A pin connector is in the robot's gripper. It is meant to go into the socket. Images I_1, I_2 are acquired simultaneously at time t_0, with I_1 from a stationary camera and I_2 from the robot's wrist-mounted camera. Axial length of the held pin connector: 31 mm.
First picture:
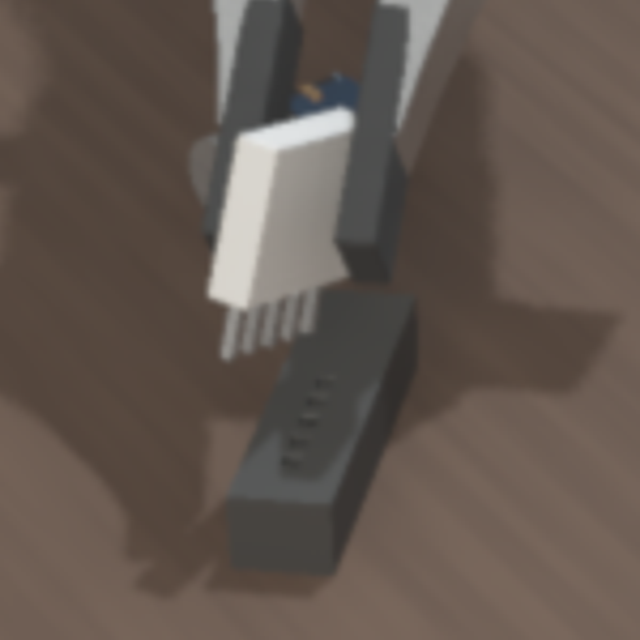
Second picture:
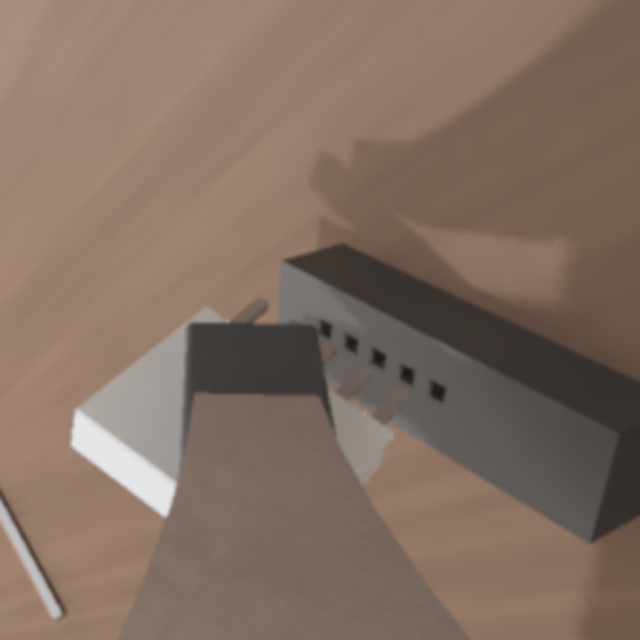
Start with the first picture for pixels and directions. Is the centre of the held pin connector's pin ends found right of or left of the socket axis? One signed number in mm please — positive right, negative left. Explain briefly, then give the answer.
Leading end at (268, 344), socket at (308, 420)
Gap along the axis ≈ 10.3 mm
Pushed straight in, it lands at (272, 409)
Its miss has a component of 35.7 px left
Scale that way ≈ 7.34 px/mm
Offset = 35.7 / 7.34 = 4.9 mm
Answer: -4.9
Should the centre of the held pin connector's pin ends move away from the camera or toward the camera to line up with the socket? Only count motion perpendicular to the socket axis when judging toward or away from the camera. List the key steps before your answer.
The first picture: leading end at (268, 344), socket at (308, 420)
The second picture: leading end at (331, 348), socket at (377, 359)
Let g be the gap along the axis, d the offset away from the first picture's camera, and s the offset to the right in the first picture
s ≈ -4.9 mm
In the first picture it looks 10.6 mm out along the axis: 0.85 g + 0.53 d = 10.6
In the second picture it looks 4.6 mm out along the axis: 0.76 g - 0.6 d + 0.25 s = 4.6
Solving: g = 10.3 mm, d = 3.4 mm
Answer: Toward
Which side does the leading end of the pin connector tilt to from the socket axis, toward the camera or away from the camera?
Toward
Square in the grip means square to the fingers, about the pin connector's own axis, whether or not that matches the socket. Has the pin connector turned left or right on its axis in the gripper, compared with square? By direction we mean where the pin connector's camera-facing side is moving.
Left
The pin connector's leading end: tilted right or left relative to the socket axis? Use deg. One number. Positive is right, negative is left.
-14
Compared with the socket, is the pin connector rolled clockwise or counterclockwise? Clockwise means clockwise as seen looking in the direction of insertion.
Clockwise
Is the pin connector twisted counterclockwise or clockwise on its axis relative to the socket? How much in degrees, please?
Clockwise, 19°
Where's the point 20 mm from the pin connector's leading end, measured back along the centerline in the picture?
(294, 204)
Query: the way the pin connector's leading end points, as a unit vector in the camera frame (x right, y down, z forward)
[-0.19, 0.96, 0.19]
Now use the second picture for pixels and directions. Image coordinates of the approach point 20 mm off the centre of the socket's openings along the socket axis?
(254, 404)
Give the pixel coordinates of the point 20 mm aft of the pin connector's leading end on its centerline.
(231, 441)
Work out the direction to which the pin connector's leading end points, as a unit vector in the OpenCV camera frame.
[0.62, -0.54, 0.57]
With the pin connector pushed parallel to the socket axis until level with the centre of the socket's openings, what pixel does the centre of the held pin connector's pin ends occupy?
(393, 326)
